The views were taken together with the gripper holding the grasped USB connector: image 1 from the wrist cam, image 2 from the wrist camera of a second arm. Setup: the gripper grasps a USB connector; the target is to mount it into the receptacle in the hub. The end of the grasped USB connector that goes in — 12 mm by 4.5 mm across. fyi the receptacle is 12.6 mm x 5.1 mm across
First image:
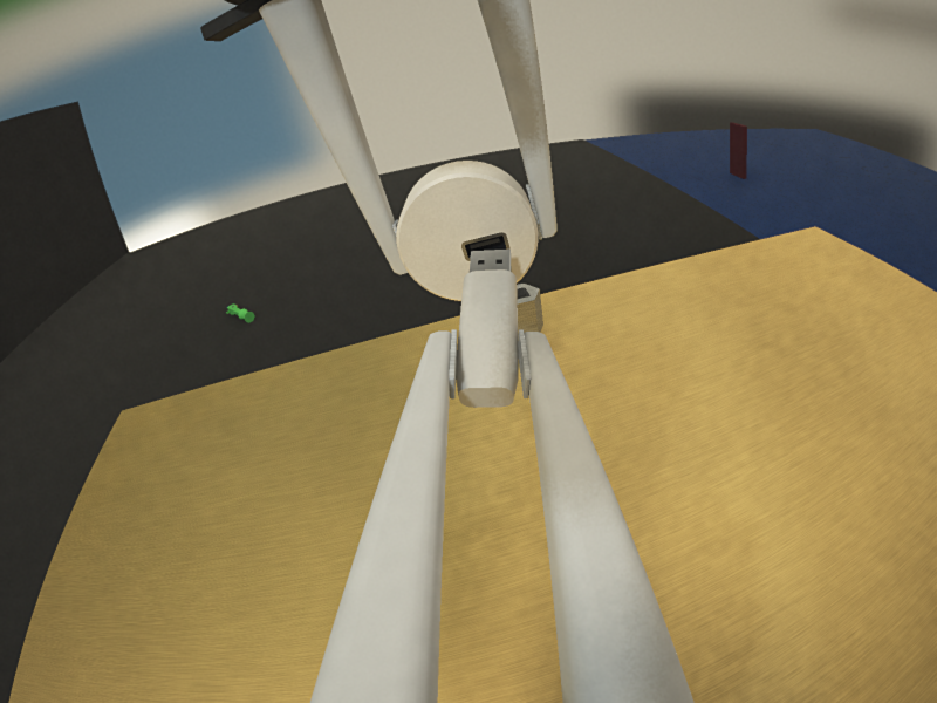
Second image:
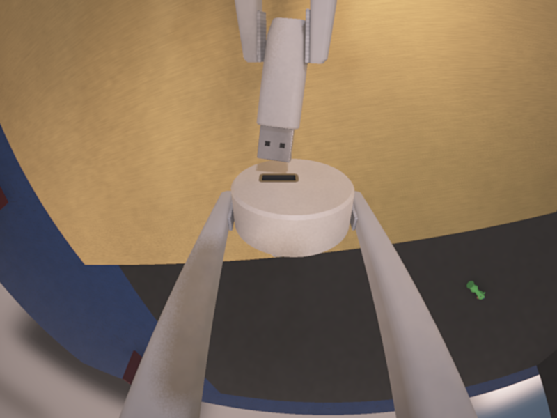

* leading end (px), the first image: x=491, y=255
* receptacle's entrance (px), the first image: x=485, y=247
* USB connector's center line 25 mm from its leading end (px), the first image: x=489, y=315
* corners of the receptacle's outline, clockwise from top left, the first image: x=464, y=244, x=502, y=235, x=506, y=249, x=468, y=258
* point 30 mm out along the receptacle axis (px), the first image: x=489, y=295
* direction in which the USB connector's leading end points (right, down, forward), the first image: [0.05, -0.77, 0.64]
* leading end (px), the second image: x=274, y=159
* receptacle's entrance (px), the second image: x=278, y=177
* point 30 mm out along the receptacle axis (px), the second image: x=278, y=98
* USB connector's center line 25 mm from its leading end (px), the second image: x=282, y=90
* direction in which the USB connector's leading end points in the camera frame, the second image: [-0.12, 0.94, 0.32]
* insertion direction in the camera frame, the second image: [0.00, 0.85, 0.52]
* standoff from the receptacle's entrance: 7.7 mm
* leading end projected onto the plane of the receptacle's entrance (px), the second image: x=274, y=178
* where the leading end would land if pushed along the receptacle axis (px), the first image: x=490, y=244
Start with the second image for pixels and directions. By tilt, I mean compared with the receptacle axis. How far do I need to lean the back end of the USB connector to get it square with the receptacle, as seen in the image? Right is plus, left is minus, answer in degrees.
-7°
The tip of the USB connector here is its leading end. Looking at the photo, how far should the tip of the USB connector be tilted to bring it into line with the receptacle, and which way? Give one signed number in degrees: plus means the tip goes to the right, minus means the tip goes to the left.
7°
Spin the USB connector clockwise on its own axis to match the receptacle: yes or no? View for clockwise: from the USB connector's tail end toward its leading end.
no
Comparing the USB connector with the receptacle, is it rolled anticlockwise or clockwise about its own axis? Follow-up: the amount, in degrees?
10° clockwise
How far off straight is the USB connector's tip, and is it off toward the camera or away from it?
13°, toward the camera
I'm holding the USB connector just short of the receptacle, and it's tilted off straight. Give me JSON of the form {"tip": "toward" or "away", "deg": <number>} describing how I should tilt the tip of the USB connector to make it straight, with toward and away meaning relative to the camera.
{"tip": "away", "deg": 13}
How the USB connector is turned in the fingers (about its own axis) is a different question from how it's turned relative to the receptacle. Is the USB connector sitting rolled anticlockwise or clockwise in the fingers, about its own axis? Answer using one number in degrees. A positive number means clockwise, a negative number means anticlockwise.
-7
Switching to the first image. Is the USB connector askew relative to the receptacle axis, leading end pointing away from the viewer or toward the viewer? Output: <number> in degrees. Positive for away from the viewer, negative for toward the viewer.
-14
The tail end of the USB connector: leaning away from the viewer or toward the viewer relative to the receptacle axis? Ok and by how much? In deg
14° away
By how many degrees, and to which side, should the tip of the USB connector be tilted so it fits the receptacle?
4° to the left
